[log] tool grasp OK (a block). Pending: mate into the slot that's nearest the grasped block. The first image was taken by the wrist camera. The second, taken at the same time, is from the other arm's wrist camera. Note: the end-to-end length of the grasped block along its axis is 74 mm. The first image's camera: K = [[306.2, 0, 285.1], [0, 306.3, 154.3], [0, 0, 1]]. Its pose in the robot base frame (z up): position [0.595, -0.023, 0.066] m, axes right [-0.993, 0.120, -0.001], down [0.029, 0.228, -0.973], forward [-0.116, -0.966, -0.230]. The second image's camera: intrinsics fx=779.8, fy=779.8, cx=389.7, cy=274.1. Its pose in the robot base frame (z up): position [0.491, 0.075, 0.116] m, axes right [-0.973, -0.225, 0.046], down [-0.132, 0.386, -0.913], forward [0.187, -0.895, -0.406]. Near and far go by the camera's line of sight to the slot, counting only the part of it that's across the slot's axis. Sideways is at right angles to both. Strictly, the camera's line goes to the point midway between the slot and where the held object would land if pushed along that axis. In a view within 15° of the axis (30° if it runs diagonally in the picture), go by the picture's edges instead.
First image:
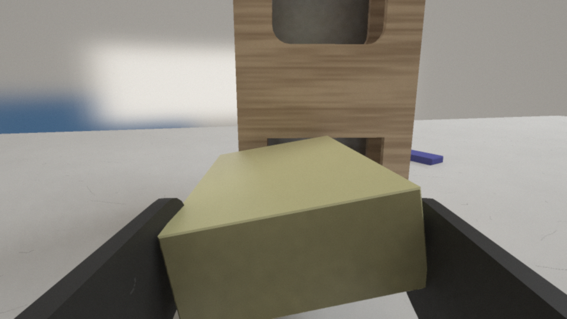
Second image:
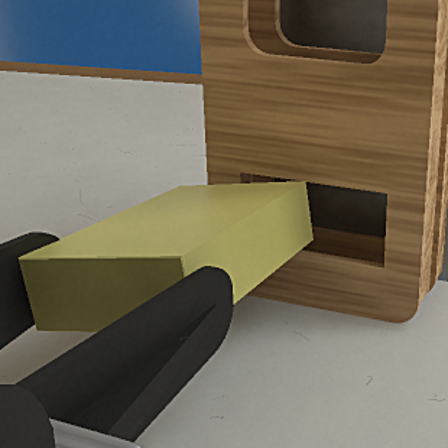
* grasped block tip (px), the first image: (278, 167)
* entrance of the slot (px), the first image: (325, 166)
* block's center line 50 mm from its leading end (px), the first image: (288, 211)
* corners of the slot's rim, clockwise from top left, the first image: (266, 138), (384, 137), (380, 192), (267, 194)
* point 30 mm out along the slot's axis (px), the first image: (340, 190)
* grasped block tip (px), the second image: (246, 212)
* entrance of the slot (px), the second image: (311, 219)
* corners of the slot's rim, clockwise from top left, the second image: (240, 172), (387, 193), (384, 268), (242, 243)
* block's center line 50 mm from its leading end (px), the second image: (161, 262)
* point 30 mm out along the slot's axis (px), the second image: (269, 253)
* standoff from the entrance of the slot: 5.3 mm
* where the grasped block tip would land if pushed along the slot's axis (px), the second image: (253, 207)
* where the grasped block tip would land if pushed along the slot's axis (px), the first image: (277, 163)

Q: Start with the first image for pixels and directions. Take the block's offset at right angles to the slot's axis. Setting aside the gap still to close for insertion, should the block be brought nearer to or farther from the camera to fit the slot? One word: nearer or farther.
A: farther

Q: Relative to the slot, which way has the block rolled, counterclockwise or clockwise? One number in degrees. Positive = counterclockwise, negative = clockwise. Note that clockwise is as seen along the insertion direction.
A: +9.4

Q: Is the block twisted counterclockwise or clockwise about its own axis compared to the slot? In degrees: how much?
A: counterclockwise, 9.4°

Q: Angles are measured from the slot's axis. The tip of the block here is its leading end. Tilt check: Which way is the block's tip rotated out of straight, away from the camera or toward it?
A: The tip is rotated 2.3° away from the camera.

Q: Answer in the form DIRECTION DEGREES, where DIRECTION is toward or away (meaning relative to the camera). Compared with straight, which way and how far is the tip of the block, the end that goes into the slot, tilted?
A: away 2.3

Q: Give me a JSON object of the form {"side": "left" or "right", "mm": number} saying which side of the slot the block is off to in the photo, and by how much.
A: {"side": "left", "mm": 18.6}

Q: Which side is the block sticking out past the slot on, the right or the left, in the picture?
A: left

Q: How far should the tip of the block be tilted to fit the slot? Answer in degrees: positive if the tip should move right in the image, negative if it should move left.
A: +3.1°

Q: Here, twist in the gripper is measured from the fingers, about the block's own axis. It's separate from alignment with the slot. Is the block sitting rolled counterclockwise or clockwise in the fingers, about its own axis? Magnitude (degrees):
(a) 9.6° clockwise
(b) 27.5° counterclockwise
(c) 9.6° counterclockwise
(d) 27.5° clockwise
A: c

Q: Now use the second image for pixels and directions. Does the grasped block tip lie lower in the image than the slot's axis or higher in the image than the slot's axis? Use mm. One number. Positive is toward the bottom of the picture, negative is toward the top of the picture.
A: -13.8

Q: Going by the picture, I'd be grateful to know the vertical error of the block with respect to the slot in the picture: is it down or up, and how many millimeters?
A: Up, 13.8 mm

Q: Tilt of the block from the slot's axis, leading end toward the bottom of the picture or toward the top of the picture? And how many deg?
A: down, 1.0°

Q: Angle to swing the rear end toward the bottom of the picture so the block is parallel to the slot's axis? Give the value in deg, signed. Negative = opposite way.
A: +1.0

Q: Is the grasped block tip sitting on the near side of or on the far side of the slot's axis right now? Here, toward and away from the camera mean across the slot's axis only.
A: far side

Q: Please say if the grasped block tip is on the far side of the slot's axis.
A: yes
